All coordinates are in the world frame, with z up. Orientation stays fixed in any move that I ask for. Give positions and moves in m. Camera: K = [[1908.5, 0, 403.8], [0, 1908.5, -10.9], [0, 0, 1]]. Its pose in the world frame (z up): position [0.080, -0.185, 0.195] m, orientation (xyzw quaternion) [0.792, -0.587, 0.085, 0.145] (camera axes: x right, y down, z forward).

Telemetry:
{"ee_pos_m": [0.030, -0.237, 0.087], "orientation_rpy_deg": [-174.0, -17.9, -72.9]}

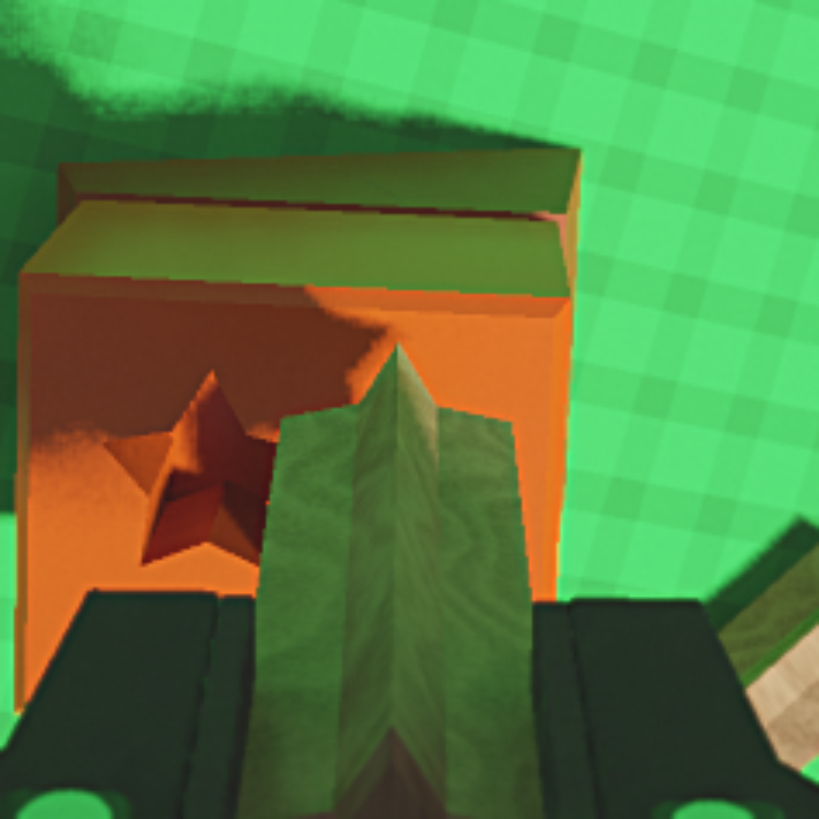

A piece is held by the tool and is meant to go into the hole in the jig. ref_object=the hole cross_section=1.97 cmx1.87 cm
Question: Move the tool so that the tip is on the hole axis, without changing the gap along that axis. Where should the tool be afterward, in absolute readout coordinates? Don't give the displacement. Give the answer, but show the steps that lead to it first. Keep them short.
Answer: Now at [0.030, -0.237, 0.087]
Move by [-0.013, 0.013, -0.006]
x: 0.030 - 0.013 = 0.017
y: -0.237 + 0.013 = -0.224
z: 0.087 - 0.006 = 0.081
=> [0.017, -0.224, 0.081]
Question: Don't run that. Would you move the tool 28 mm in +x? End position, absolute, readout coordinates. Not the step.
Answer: [0.058, -0.237, 0.087]
